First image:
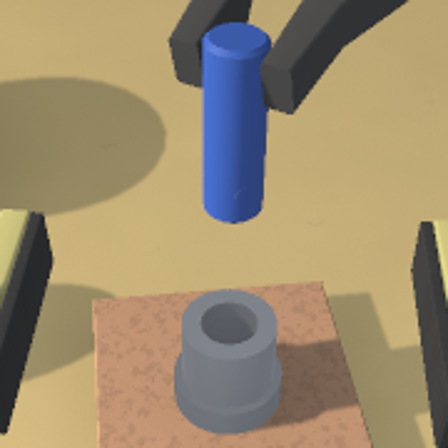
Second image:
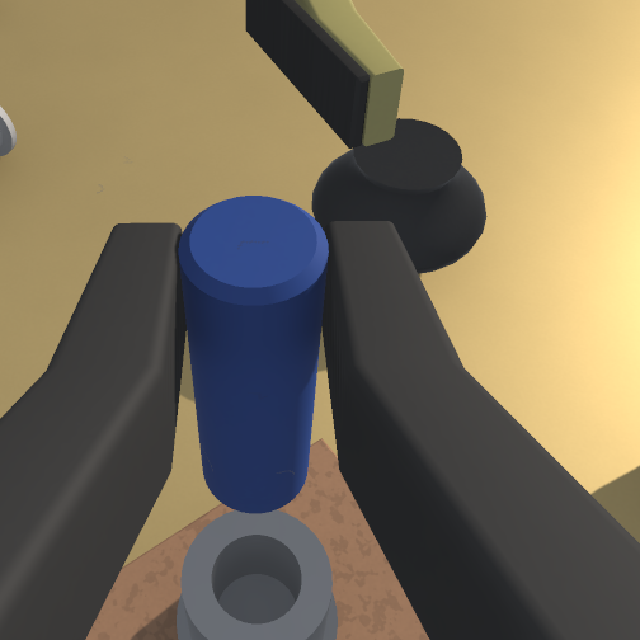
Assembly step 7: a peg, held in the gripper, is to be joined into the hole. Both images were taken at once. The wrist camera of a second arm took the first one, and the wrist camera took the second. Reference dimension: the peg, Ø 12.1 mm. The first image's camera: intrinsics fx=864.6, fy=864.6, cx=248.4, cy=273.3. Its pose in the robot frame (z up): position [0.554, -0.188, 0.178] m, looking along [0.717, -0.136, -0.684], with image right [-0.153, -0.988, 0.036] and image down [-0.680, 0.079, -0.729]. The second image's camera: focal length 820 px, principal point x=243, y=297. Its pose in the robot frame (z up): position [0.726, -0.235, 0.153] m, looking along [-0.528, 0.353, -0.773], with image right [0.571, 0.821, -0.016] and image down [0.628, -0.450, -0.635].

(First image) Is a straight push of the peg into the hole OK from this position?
Yes. It's lined up and straight, so push it straight in.
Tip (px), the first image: x=233, y=207
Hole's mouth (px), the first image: x=229, y=323
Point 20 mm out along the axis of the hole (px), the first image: x=231, y=258
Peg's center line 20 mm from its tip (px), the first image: x=235, y=124
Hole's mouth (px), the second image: x=256, y=577
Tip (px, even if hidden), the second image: x=255, y=468
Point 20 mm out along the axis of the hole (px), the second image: x=256, y=520
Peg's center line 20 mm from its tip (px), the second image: x=254, y=368
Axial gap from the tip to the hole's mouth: 34.0 mm
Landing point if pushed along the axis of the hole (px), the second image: x=256, y=577
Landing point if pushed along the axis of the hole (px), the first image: x=229, y=323
